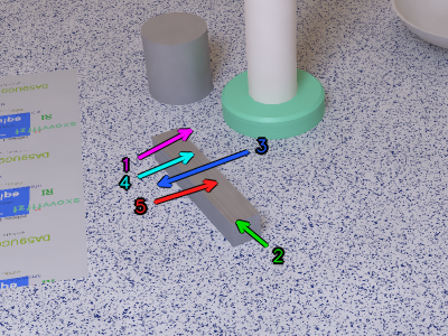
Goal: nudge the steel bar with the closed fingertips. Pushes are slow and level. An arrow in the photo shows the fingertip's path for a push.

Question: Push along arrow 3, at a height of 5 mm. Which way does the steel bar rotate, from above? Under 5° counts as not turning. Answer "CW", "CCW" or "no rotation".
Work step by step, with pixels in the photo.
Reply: The push goes from [246, 152] to [160, 184].
In the photo, it goes mostly left.
The center of mass is at [204, 184]. Projected to the push's height, it's at [205, 191].
The push's line passes above the center of mass.
Pushing left, above the center of mass, turns it counterclockwise.
Answer: CCW
